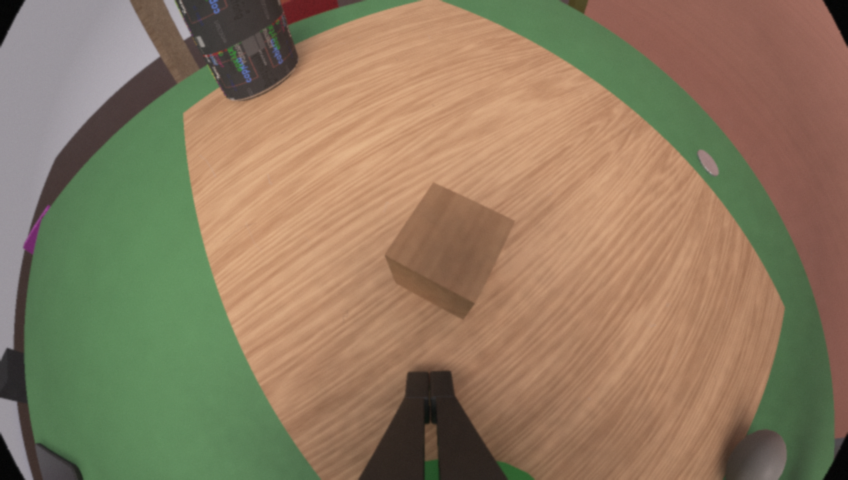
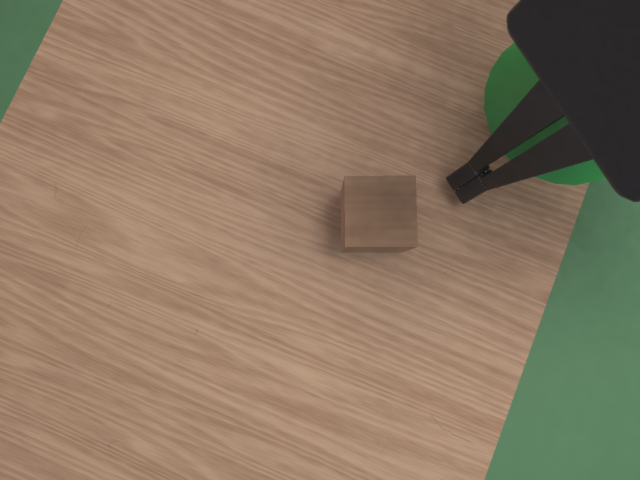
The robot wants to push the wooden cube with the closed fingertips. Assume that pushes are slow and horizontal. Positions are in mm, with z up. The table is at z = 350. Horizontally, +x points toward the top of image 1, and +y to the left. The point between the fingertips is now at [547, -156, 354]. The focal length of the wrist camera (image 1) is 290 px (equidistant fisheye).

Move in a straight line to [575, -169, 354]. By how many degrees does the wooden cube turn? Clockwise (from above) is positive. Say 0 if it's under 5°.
-18

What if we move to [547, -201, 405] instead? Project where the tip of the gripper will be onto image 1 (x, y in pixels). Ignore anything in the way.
[642, 373]
